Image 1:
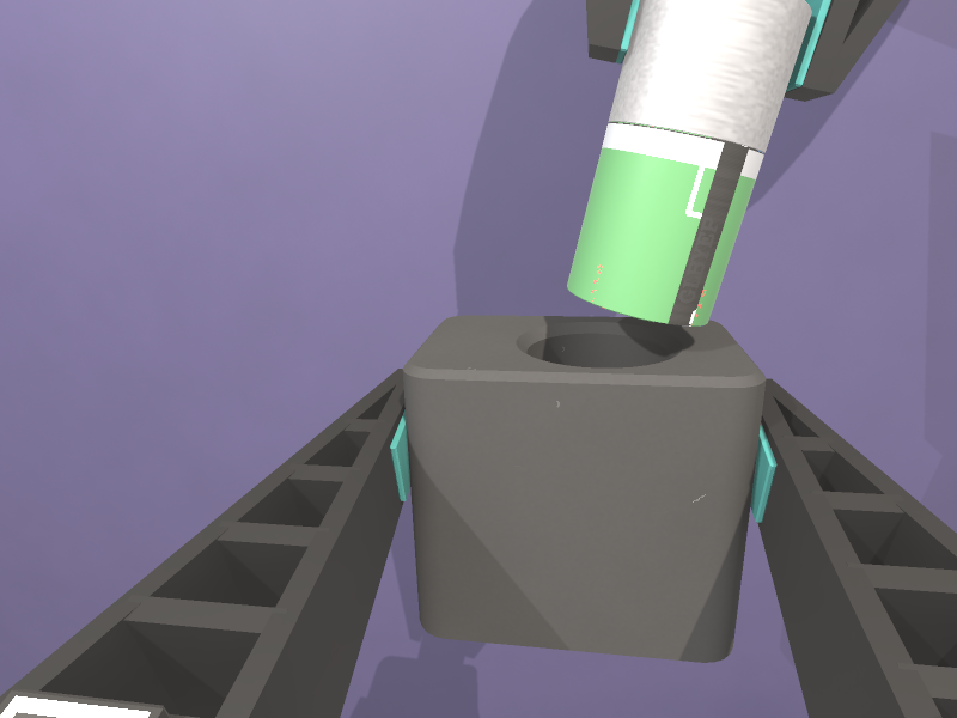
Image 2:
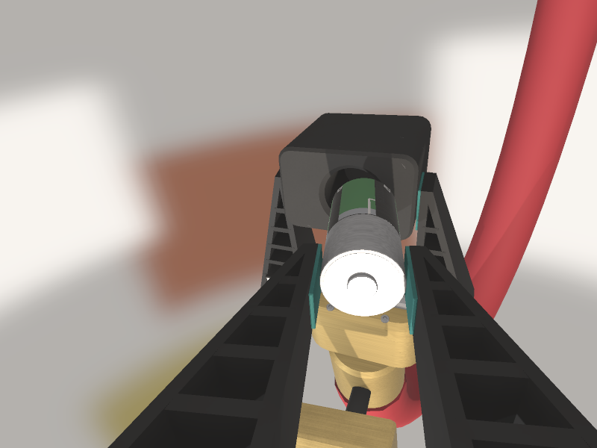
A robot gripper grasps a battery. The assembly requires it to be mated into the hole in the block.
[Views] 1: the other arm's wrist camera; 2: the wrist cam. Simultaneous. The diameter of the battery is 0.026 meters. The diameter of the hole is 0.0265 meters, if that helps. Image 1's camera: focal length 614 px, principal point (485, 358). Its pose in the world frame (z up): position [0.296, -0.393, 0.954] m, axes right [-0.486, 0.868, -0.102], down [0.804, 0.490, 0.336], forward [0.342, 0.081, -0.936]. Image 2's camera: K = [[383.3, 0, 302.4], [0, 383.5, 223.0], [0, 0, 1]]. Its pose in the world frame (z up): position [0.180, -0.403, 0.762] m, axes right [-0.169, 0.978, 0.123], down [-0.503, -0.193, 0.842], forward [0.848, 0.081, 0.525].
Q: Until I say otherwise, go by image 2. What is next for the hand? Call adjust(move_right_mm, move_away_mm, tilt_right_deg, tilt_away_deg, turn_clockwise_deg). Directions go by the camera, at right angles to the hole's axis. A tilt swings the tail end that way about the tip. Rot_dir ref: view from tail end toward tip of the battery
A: adjust(-5.8, 3.3, -12, 6, 0)
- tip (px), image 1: (635, 304)
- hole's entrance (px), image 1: (597, 342)
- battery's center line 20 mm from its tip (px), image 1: (668, 193)
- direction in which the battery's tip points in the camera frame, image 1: [-0.20, 0.93, 0.32]
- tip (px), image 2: (363, 206)
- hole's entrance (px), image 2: (352, 198)
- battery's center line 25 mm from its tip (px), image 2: (362, 239)
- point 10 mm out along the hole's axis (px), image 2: (345, 209)
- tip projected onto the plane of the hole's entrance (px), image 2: (367, 198)
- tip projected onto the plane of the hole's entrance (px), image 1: (633, 341)
